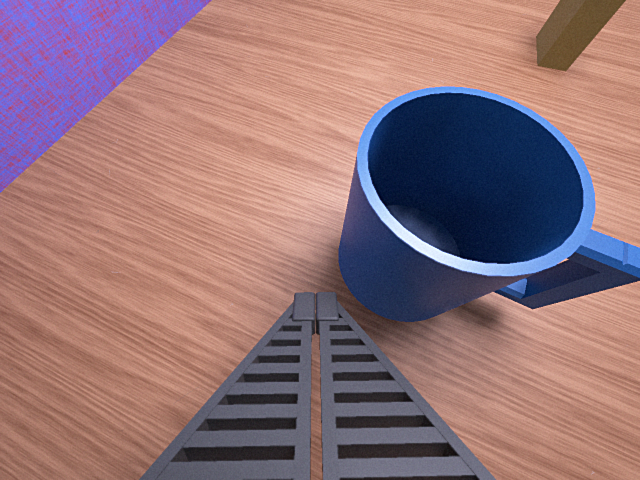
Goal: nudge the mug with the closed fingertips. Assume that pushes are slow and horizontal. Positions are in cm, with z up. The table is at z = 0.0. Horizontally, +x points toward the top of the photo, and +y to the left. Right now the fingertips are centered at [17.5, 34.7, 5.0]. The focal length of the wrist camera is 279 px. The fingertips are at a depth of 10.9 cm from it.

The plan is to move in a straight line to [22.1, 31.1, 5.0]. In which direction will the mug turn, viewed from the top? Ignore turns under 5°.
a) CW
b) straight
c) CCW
a
